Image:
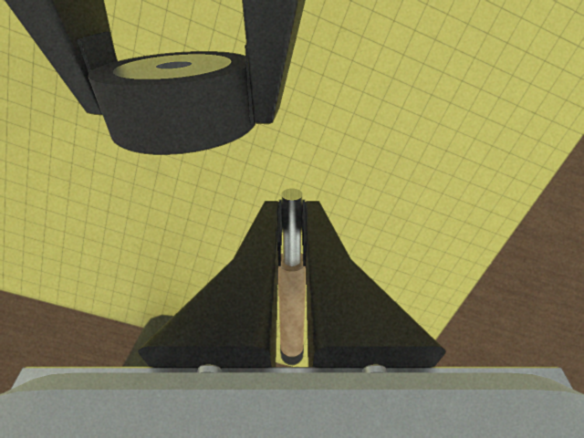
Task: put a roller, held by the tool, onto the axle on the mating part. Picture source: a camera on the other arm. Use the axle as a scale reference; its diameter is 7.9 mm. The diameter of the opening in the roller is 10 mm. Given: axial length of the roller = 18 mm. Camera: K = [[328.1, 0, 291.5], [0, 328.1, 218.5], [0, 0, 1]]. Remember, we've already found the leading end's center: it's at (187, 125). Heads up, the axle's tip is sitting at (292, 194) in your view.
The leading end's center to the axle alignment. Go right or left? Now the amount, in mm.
33.0 mm right

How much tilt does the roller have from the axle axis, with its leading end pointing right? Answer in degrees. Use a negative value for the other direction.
1.5

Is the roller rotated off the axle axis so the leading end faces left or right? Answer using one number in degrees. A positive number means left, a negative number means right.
-1.5
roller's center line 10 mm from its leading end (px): (180, 93)
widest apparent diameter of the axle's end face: 21 px
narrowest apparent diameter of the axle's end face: 12 px
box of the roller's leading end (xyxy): [112, 104, 257, 156]
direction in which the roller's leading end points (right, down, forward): [0.03, 0.81, 0.59]
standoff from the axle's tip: 26.4 mm
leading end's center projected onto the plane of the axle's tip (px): (201, 195)
